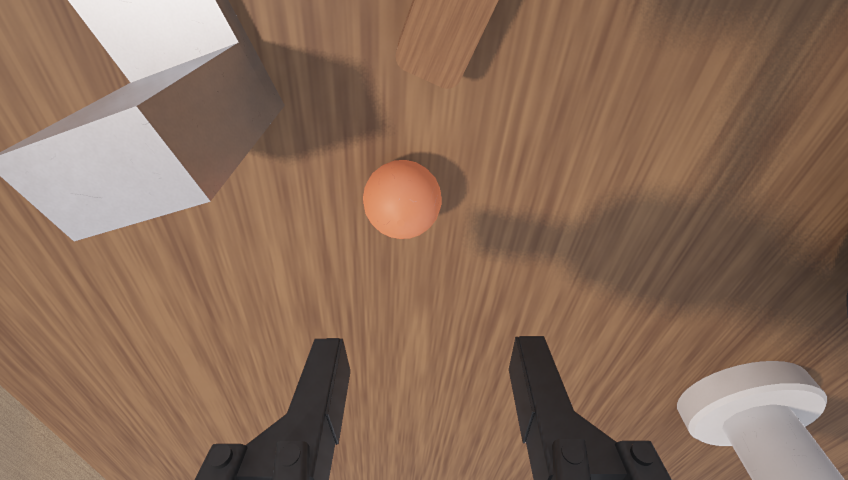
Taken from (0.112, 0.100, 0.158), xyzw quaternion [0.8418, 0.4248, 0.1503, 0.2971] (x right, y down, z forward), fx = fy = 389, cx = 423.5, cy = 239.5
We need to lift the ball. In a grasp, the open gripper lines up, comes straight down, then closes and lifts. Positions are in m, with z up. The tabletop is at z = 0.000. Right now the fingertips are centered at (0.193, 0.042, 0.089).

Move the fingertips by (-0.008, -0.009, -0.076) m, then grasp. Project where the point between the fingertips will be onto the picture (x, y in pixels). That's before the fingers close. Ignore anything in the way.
(401, 207)

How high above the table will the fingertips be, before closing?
0.013 m

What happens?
It's held firmly, and lifts cleanly.

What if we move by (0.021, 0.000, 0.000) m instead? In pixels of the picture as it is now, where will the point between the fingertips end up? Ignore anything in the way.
(467, 385)

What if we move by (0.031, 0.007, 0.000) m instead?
(501, 391)

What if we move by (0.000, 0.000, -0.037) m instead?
(428, 269)

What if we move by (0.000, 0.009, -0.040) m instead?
(448, 252)
